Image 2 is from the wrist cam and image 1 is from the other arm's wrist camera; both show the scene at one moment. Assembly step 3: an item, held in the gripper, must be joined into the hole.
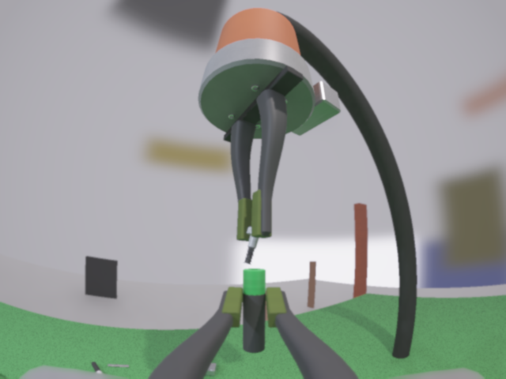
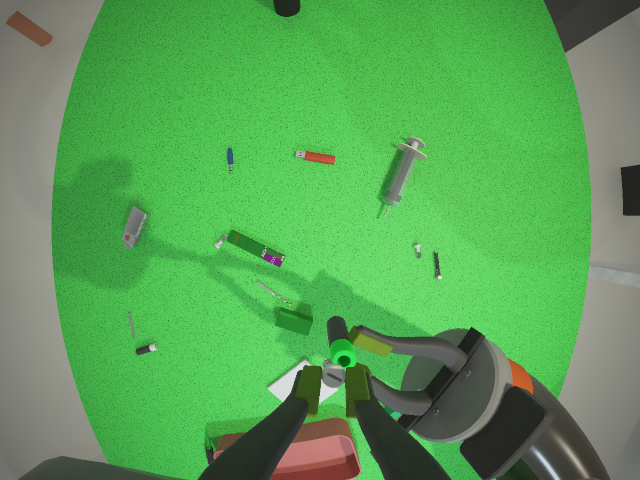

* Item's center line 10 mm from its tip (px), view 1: (252, 246)
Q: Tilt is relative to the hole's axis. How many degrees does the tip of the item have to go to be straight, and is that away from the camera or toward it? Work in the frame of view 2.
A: 14°, toward the camera
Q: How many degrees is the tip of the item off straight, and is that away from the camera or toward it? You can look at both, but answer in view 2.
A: 14°, away from the camera
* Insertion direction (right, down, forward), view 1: [-0.01, 0.97, -0.25]
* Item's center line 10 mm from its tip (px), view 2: (331, 370)
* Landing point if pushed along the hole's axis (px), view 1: (247, 267)
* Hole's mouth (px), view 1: (254, 269)
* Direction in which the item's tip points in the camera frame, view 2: [-0.09, 0.18, 0.98]
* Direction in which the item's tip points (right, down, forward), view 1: [-0.26, 0.91, -0.31]
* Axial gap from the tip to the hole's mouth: 0.2 cm
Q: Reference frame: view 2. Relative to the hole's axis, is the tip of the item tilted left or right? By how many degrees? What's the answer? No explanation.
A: Left, 6°
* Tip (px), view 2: (328, 364)
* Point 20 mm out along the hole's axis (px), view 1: (254, 230)
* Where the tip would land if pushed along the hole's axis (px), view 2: (327, 361)
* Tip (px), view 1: (247, 263)
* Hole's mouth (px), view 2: (343, 361)
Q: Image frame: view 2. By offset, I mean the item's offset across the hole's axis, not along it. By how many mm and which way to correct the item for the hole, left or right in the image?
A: 7 mm right
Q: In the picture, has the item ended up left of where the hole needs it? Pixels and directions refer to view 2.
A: Yes
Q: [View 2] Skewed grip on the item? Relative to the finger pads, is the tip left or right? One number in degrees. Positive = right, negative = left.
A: -9
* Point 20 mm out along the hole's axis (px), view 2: (349, 385)
